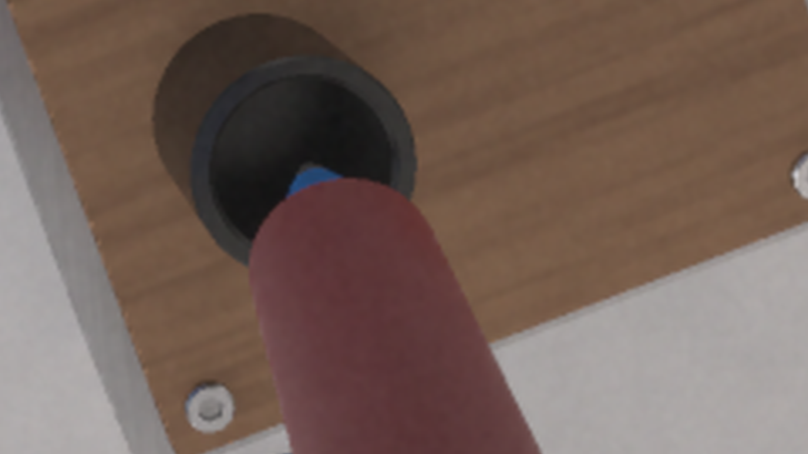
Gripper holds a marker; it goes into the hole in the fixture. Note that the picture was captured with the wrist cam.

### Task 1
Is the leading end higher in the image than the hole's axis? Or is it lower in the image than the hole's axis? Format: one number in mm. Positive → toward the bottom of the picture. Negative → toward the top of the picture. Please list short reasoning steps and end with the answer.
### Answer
Leading end at [308, 170], hole at [304, 169]
Gap along the axis ≈ 1.8 mm
Pushed straight in, it lands at [304, 166]
Its miss has a component of 2.7 px toward the top of the picture
Scale that way ≈ 9.46 px/mm
Offset = 2.7 / 9.46 = 0.3 mm
Final answer: -0.3
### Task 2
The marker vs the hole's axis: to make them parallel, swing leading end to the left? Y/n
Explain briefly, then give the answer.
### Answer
Leading end at [308, 170]
50 mm back along its center line: [379, 365]
If it were straight, that would be at [441, 314]
The difference has a component of 59.6 px to the left
At about 11.99 px/mm, that's 59.6 / 11.99 = 5.0 mm
Its tail end leans asin(5.0 / 50) = 6° that way, so its leading end points to the right
Final answer: Yes
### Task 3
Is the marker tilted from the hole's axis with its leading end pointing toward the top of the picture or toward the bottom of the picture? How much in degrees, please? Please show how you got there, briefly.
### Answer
Leading end at [308, 170]
50 mm back along its center line: [379, 365]
If it were straight, that would be at [441, 314]
The difference has a component of 51.3 px toward the bottom of the picture
At about 11.83 px/mm, that's 51.3 / 11.83 = 4.3 mm
Its tail end leans asin(4.3 / 50) = 5° that way, so its leading end points toward the top of the picture
Final answer: Up, 5 deg
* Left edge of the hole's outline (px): [214, 171]
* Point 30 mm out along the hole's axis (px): [376, 246]
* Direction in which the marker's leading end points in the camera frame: [0.02, -0.21, 0.98]
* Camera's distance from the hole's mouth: 25.0 cm
